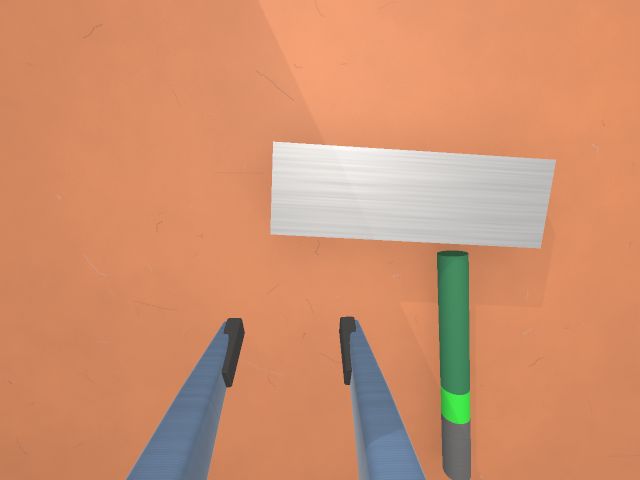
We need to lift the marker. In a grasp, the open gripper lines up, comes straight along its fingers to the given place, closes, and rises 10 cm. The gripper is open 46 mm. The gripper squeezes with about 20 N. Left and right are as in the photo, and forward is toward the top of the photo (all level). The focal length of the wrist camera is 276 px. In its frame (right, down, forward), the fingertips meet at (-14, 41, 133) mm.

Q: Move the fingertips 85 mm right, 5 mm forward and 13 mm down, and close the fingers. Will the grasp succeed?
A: No.

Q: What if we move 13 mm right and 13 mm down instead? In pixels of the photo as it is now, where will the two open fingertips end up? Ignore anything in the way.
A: (273, 314) and (360, 313)
